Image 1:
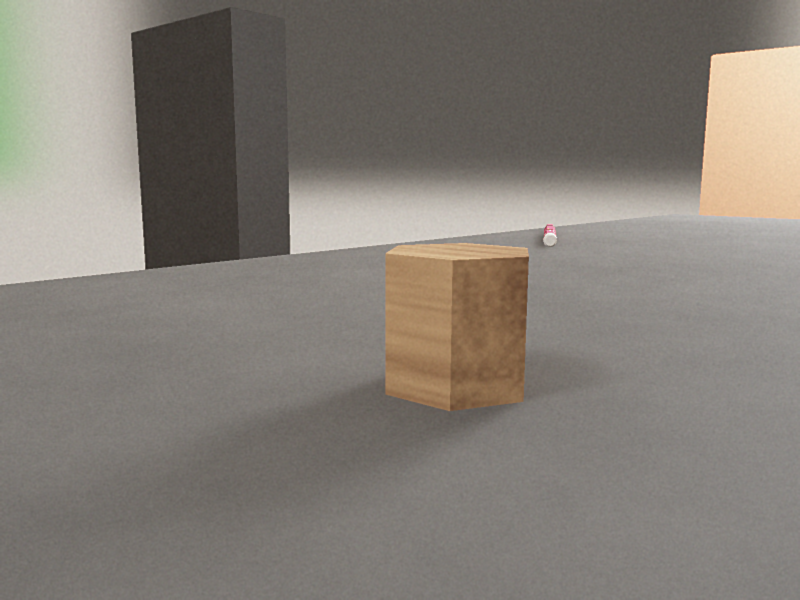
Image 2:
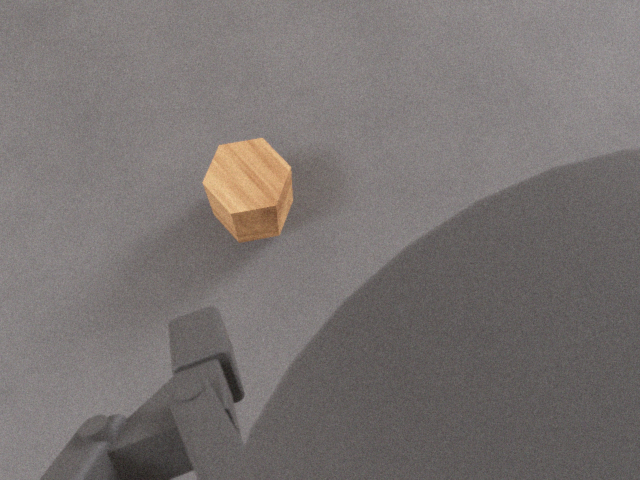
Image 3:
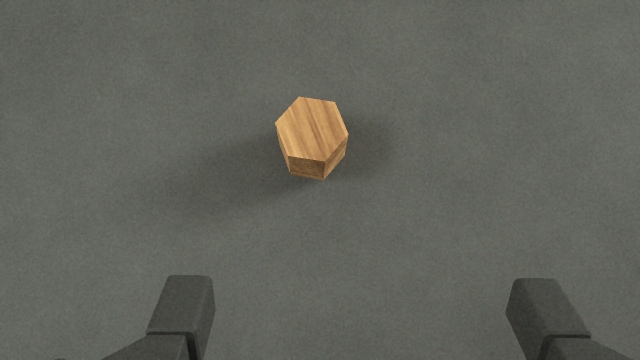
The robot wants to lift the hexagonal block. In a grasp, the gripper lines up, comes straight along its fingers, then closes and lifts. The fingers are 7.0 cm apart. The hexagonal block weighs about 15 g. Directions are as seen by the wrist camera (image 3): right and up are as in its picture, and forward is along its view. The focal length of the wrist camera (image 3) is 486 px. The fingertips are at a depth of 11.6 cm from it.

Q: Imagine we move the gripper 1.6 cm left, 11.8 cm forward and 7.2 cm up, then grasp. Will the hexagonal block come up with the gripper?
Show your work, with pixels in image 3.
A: Open fingertips: (235, 87) and (380, 89)
Their height above the table: 3.2 cm
Way in: clear.
The fingers overlap it by 0.4 cm from their tips.
They meet a corner or a slope.
That's too steep for friction to hold.
Answer: No.

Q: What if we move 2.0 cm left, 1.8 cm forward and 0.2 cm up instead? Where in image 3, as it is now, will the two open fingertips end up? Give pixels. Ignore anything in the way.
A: (154, 269) and (408, 272)

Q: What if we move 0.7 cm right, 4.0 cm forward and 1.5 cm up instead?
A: (264, 216) and (482, 218)
